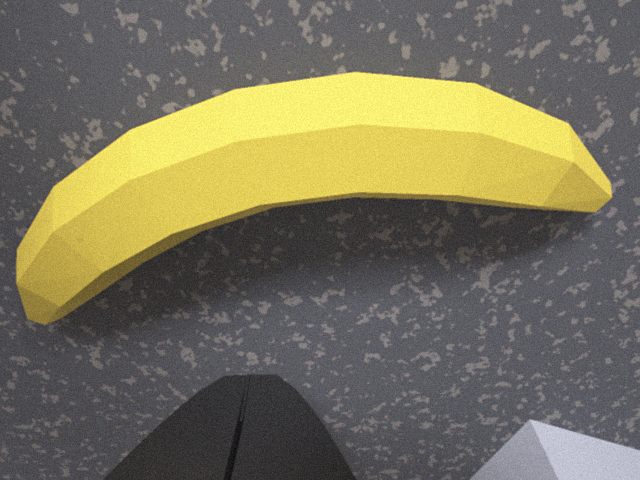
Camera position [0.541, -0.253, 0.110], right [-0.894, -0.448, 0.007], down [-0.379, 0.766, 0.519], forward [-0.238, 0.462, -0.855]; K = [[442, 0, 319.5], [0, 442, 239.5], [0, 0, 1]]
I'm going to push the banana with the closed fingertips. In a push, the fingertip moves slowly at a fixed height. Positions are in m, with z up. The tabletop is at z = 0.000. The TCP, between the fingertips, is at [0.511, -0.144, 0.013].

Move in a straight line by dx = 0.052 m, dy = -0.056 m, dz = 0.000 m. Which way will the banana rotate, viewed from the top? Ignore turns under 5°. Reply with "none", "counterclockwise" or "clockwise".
clockwise
